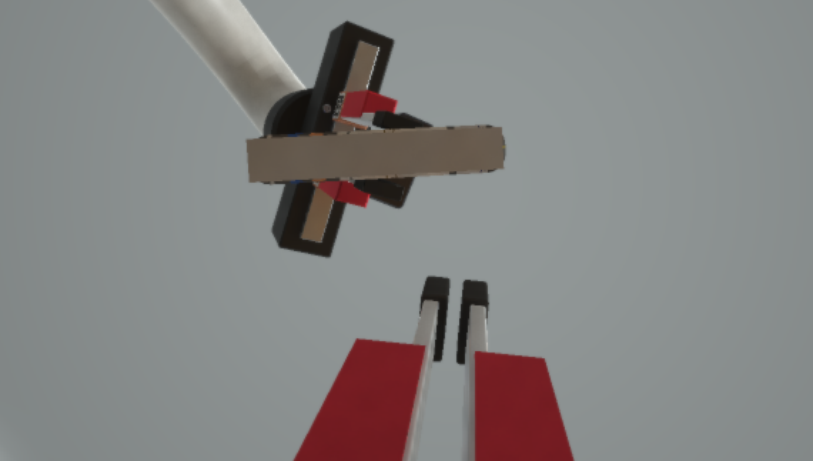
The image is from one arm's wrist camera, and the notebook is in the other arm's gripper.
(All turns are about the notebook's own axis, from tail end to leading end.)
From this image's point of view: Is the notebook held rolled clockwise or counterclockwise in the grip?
counterclockwise
